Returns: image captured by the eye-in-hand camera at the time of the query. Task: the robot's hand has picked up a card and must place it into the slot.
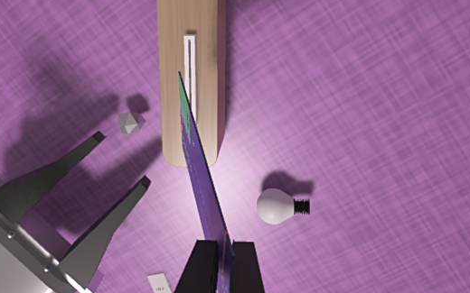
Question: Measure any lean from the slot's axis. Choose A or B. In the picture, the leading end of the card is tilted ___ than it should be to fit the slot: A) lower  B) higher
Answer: B

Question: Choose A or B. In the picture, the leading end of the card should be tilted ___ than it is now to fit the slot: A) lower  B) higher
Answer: A

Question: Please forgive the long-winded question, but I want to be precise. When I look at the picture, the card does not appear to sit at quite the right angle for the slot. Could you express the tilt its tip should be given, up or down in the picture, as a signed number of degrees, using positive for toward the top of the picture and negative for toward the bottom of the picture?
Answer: -25°

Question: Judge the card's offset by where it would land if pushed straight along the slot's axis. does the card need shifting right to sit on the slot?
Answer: no

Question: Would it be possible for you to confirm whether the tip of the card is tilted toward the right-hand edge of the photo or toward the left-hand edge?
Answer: It is tilted toward the left-hand edge.

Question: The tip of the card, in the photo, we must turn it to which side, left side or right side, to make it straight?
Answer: right

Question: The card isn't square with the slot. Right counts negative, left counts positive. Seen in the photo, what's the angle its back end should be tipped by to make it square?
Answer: 23°
